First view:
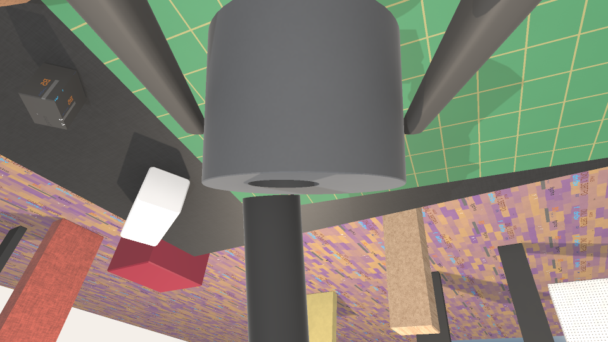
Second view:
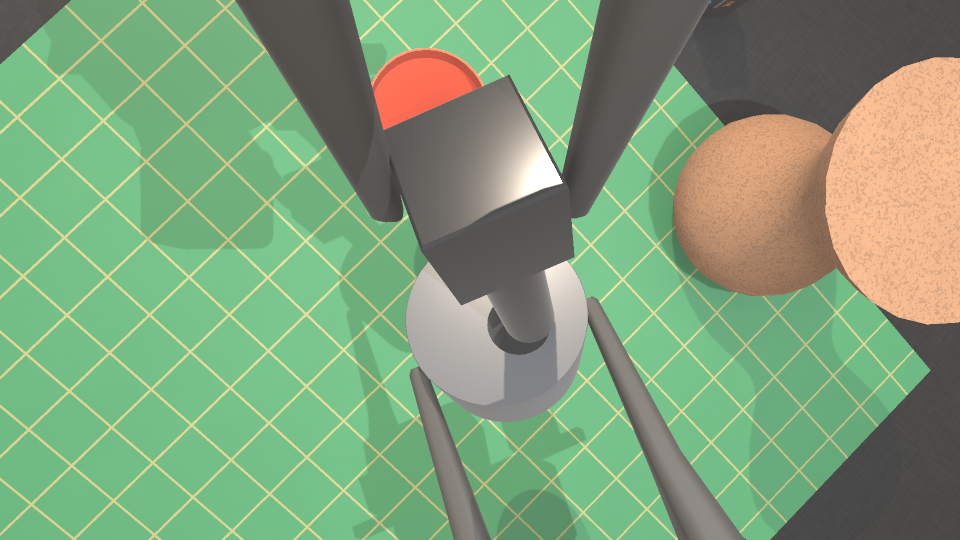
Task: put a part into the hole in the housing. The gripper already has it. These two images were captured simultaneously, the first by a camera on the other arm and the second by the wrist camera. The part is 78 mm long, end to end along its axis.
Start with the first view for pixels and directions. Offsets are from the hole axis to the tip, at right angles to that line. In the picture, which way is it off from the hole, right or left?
left
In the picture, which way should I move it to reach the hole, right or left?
right
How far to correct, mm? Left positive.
-3 mm
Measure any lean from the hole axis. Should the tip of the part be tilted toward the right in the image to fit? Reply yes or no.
yes
